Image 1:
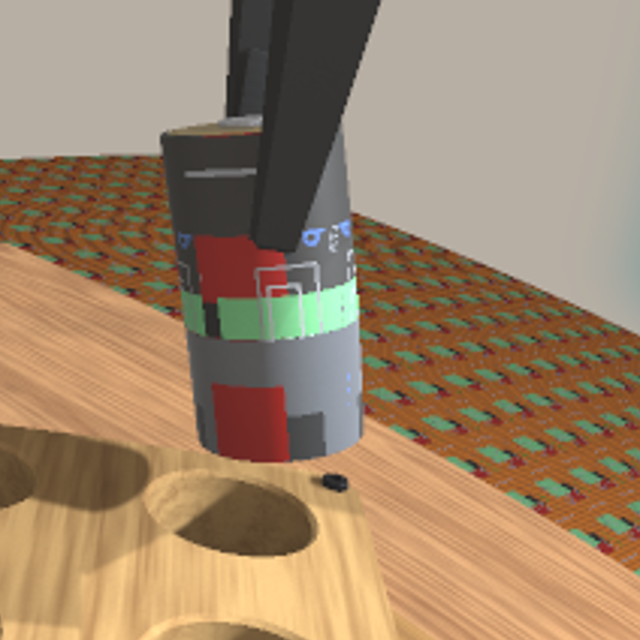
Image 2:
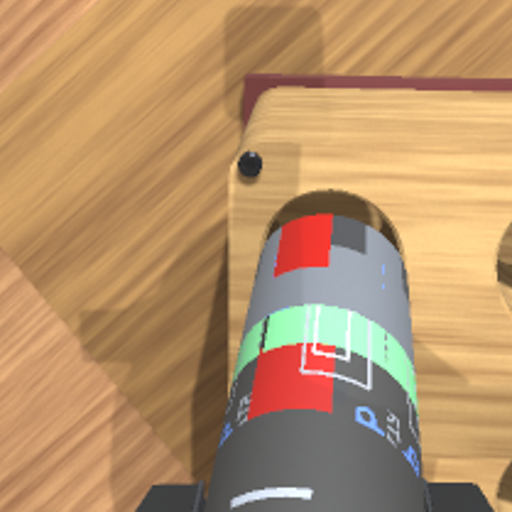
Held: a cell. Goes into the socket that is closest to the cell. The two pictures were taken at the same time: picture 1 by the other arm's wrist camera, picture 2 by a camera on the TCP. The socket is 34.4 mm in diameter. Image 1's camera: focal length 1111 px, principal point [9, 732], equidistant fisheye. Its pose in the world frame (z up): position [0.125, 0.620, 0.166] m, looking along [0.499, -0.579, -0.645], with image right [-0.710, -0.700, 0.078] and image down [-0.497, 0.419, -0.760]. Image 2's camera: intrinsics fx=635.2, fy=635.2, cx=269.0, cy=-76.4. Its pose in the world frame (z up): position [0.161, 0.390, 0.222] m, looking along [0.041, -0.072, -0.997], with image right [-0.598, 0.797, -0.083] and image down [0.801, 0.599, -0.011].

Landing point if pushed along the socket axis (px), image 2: [330, 236]
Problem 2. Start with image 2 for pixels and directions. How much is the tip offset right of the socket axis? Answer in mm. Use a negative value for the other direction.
0.0
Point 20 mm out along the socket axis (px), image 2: [332, 310]
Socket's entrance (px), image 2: [331, 262]
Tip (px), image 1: [280, 433]
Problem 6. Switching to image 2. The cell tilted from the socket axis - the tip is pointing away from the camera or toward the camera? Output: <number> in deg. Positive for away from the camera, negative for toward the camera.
-14.9
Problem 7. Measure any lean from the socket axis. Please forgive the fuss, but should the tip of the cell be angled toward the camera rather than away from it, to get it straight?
No
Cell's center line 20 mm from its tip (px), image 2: [326, 359]
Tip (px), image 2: [331, 277]
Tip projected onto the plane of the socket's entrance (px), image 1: [262, 514]
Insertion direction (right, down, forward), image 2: [0.08, 0.01, 1.00]
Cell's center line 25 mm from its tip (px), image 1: [270, 311]
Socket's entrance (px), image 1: [231, 510]
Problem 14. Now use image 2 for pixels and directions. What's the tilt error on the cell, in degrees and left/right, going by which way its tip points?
4.4° right
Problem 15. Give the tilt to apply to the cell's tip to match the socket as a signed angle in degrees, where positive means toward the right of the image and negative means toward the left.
-4.4°
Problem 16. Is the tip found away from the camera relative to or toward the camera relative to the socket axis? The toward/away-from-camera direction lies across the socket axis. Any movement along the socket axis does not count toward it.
Toward
